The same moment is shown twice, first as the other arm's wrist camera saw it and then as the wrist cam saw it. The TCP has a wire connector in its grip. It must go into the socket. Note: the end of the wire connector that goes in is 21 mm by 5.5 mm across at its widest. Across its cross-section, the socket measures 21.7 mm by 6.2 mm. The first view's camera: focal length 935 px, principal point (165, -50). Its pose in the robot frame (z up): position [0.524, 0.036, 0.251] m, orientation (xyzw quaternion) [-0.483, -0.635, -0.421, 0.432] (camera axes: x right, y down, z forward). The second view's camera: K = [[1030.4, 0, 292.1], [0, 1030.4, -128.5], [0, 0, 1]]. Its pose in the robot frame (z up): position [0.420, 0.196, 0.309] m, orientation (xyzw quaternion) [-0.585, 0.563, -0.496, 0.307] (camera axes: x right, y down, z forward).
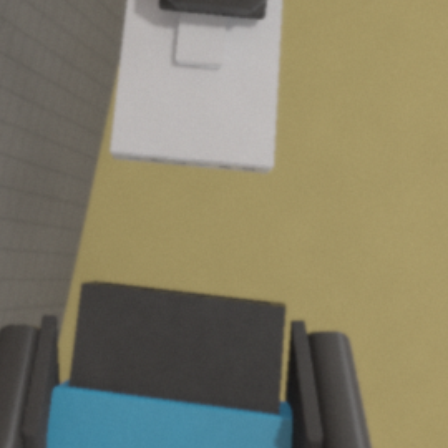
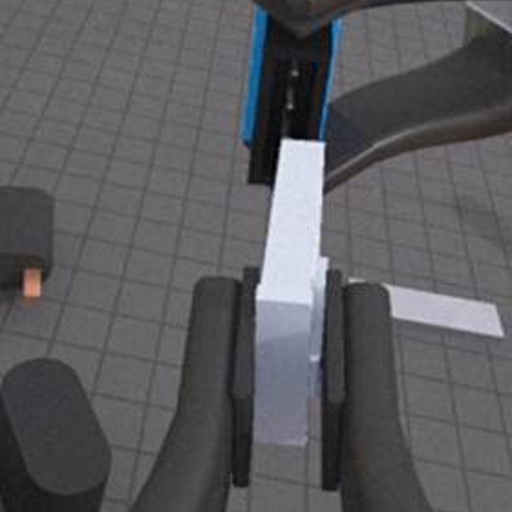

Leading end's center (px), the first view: (191, 163)
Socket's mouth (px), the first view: (185, 293)
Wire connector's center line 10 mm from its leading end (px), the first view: (197, 88)
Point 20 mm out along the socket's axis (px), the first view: (200, 135)
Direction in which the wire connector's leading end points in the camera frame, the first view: [-0.09, 0.93, -0.35]
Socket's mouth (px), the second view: (288, 120)
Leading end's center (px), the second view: (301, 201)
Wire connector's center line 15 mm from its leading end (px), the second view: (291, 288)
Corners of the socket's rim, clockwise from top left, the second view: (275, 58), (318, 62), (300, 180), (260, 175)
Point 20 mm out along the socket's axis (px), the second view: (283, 216)
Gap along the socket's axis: 16.0 mm
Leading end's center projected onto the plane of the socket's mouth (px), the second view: (303, 126)
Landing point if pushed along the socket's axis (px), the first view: (178, 293)

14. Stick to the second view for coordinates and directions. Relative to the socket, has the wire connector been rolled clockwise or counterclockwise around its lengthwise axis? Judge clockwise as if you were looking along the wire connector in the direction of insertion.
Counterclockwise

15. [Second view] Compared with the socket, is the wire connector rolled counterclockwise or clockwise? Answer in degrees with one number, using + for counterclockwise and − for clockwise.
5

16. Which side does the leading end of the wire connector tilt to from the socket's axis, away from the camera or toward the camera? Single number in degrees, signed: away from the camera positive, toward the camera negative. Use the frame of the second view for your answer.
-1

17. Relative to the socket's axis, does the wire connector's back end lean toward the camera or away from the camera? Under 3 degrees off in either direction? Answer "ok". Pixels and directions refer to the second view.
ok

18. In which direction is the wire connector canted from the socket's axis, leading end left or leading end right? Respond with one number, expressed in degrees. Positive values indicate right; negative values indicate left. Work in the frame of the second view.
3

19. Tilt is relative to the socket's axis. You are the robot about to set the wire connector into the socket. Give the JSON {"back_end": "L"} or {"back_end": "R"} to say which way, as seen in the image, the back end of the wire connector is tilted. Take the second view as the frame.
{"back_end": "L"}

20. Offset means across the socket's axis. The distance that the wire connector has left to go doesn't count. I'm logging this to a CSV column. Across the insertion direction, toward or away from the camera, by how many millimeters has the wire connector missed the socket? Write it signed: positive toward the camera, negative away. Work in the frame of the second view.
-0.9

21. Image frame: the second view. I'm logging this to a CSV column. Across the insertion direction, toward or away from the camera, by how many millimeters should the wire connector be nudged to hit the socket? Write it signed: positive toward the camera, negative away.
0.9
